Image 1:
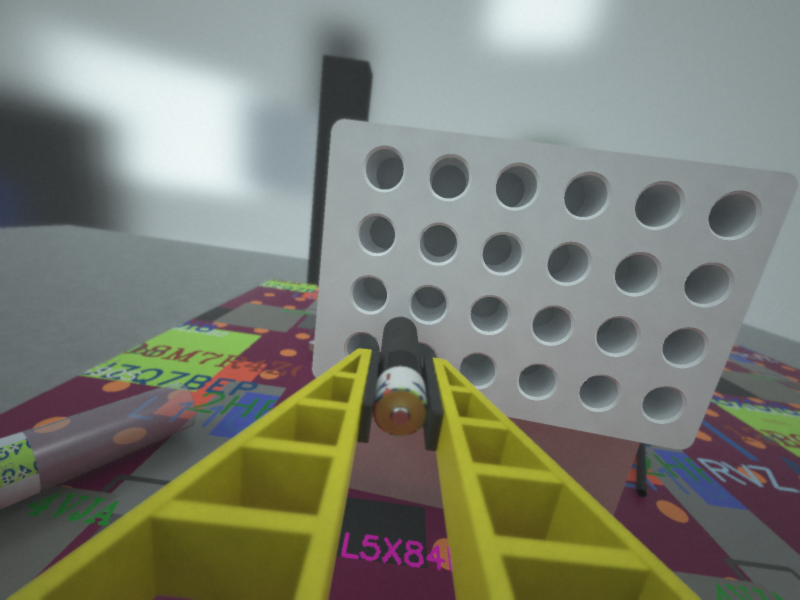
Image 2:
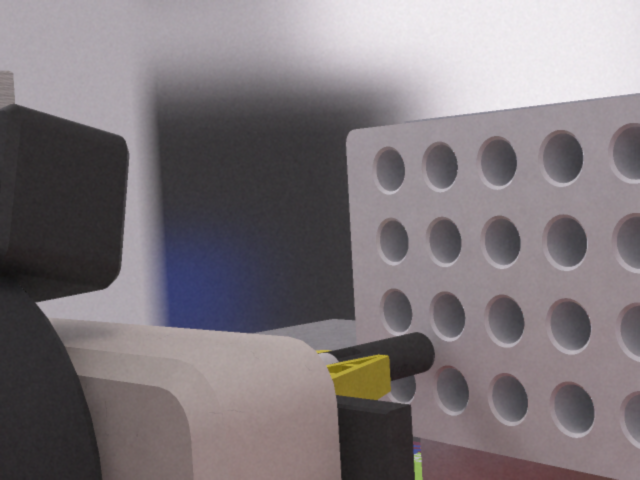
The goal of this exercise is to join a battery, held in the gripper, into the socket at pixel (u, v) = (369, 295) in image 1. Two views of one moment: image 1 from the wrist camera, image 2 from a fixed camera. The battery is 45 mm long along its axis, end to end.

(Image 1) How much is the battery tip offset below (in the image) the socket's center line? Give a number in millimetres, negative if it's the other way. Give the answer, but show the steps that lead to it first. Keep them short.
Tip at (400, 332), socket at (369, 295)
Gap along the axis ≈ 3.3 mm
Pushed straight in, it lands at (401, 328)
Its miss has a component of 32.7 px down in the image
Scale that way ≈ 3.02 px/mm
Offset = 32.7 / 3.02 = 10.8 mm
Answer: 10.8
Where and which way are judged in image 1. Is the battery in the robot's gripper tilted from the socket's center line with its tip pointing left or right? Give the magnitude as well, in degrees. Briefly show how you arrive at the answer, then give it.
Tip at (400, 332)
30 mm back along its center line: (400, 378)
If it were straight, that would be at (383, 374)
The difference has a component of 16.9 px right
At about 4.35 px/mm, that's 16.9 / 4.35 = 3.9 mm
Its tail end leans asin(3.9 / 30) = 7° that way, so its tip points left
Answer: 7° left
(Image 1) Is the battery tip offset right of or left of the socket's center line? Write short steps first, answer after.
Tip at (400, 332), socket at (369, 295)
Gap along the axis ≈ 3.3 mm
Pushed straight in, it lands at (401, 328)
Its miss has a component of 32.0 px right
Scale that way ≈ 3.1 px/mm
Offset = 32.0 / 3.1 = 10.3 mm
Answer: right
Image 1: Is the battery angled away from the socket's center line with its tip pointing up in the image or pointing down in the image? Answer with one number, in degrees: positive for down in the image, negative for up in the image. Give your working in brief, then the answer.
Tip at (400, 332)
30 mm back along its center line: (400, 378)
If it were straight, that would be at (383, 374)
The difference has a component of 2.7 px down in the image
At about 4.03 px/mm, that's 2.7 / 4.03 = 0.7 mm
Its tail end leans asin(0.7 / 30) = 1° that way, so its tip points up in the image
Answer: -1
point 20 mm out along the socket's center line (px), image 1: (352, 312)
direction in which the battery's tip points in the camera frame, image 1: [0.00, -0.26, 0.97]
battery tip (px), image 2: (419, 352)
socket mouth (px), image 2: (395, 312)
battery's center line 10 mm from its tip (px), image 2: (394, 358)
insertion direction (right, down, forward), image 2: [0.77, -0.07, 0.63]
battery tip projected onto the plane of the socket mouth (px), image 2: (428, 350)
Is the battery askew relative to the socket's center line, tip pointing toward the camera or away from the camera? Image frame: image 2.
away
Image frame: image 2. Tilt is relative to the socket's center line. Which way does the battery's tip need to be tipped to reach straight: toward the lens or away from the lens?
Toward the lens, by 7°.
